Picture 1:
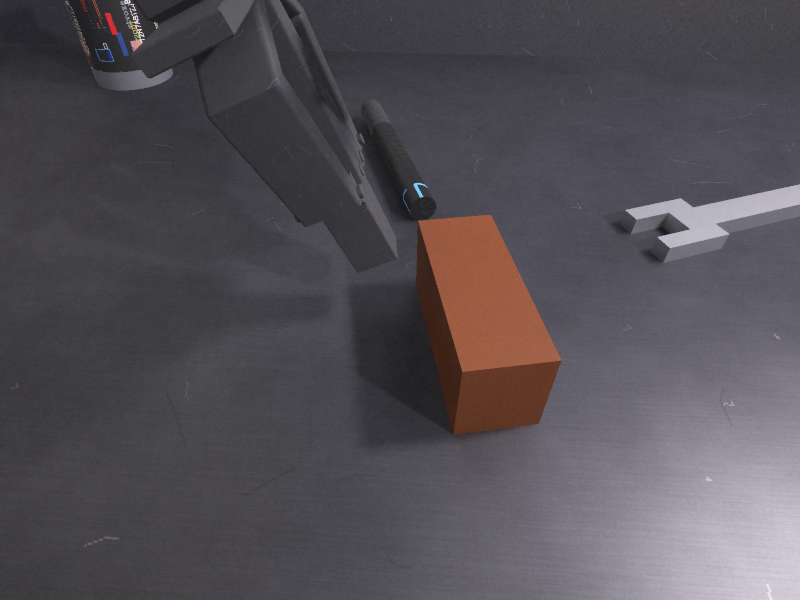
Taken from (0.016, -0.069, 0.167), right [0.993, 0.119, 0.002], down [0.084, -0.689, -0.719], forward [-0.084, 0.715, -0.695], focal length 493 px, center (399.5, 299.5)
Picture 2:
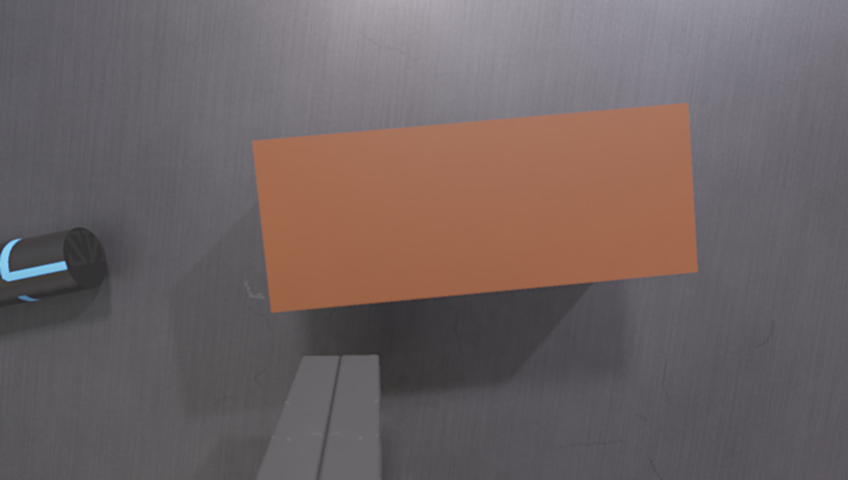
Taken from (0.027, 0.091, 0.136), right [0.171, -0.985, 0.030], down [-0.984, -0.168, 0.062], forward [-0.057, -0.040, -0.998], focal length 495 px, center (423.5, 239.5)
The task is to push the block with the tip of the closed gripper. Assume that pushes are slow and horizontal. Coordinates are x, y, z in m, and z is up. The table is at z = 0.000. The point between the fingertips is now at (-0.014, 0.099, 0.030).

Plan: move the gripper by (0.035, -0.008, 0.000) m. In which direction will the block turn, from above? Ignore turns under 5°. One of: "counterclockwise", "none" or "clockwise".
clockwise

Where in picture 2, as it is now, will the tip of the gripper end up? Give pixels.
(406, 237)

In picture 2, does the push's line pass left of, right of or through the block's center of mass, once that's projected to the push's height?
Left of it

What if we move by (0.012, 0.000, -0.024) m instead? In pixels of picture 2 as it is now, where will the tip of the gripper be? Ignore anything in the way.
(361, 315)
